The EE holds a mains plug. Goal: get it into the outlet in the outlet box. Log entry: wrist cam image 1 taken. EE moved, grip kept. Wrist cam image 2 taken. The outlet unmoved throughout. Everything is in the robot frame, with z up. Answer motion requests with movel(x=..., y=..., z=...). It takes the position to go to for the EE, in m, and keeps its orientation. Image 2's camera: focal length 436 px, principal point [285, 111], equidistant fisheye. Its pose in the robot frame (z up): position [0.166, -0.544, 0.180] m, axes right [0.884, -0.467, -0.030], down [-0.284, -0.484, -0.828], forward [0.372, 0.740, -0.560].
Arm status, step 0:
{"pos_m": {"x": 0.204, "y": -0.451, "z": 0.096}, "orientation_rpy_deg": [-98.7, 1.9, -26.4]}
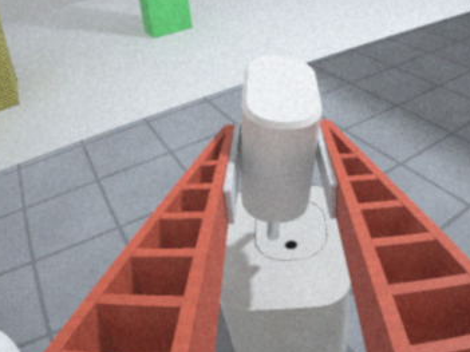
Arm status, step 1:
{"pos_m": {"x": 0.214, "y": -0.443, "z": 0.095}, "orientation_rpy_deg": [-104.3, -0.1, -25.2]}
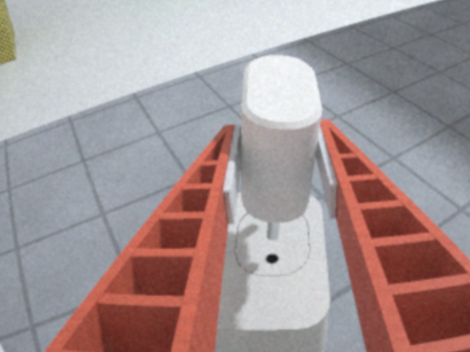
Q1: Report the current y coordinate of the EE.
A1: -0.443 m
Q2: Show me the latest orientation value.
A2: [-104.3, -0.1, -25.2]
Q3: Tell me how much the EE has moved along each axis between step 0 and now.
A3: {"x": 0.010, "y": 0.008, "z": -0.001}
